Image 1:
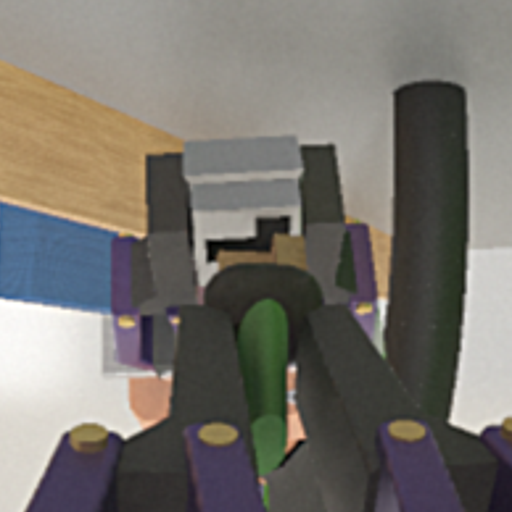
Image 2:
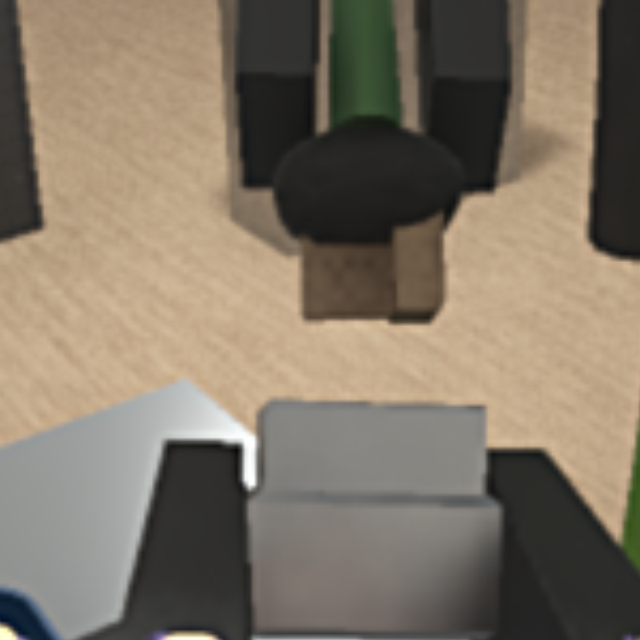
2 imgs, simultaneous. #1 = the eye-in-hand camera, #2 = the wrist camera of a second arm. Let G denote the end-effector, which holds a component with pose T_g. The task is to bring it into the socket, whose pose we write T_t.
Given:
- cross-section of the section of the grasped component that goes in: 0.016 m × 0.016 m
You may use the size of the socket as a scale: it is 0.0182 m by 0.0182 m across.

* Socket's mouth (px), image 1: (248, 249)
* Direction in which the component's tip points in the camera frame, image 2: [0.01, 0.99, -0.14]
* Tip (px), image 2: (370, 317)
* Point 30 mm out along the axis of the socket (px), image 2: (368, 139)
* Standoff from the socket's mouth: 10.7 mm
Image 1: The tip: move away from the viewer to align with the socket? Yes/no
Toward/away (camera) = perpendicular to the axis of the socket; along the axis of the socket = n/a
Yes
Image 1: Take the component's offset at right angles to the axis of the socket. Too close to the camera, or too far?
Too close.
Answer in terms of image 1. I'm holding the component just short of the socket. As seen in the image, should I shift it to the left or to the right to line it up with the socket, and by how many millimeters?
To the left, 1.9 mm
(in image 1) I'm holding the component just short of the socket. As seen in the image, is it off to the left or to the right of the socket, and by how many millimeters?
To the right, 1.9 mm
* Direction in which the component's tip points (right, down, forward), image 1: [0.03, -0.69, 0.72]
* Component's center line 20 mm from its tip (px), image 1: (261, 340)
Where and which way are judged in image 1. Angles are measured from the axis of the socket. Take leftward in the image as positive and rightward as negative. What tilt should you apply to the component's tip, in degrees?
2°
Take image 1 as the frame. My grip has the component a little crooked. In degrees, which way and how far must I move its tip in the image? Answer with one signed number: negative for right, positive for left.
2°
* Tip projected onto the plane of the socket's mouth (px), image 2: (368, 410)
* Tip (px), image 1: (258, 261)
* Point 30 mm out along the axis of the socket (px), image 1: (257, 360)
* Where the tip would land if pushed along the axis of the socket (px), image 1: (254, 224)
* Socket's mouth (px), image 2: (363, 407)
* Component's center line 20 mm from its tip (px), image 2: (366, 149)
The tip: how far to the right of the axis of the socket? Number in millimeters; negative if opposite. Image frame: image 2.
0.6
